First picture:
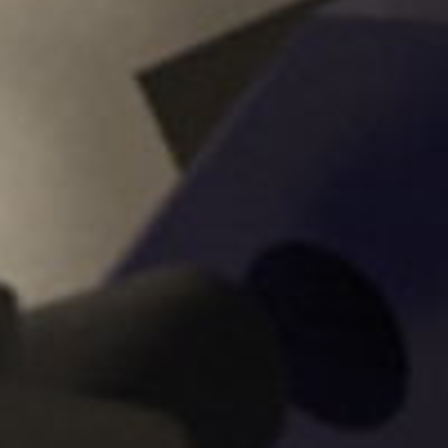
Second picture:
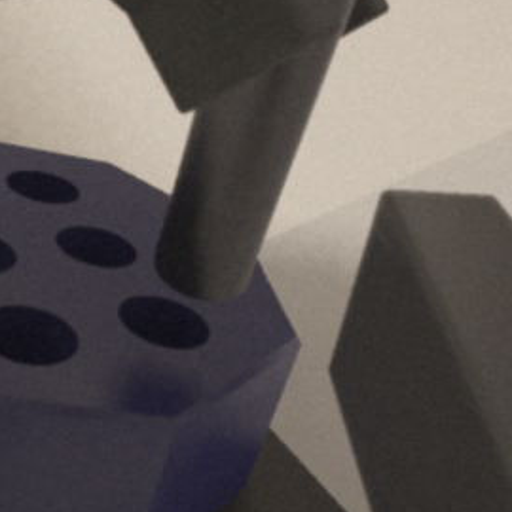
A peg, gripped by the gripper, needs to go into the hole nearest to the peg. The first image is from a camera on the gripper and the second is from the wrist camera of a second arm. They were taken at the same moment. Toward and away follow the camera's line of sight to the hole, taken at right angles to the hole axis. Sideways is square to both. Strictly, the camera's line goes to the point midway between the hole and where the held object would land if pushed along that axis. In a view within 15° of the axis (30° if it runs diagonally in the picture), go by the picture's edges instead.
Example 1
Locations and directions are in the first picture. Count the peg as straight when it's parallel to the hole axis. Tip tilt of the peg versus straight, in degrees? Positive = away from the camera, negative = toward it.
+11°
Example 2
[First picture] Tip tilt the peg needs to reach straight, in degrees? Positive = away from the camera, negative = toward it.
-11°
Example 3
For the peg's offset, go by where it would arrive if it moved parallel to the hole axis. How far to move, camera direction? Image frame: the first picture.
1 mm toward the camera.
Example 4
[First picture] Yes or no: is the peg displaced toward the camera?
No
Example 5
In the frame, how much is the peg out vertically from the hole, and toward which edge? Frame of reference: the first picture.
3 mm, toward the top edge
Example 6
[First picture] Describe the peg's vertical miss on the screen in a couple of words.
Too far up
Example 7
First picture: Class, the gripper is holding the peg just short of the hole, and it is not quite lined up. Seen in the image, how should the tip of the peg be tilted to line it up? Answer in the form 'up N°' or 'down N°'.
up 7°
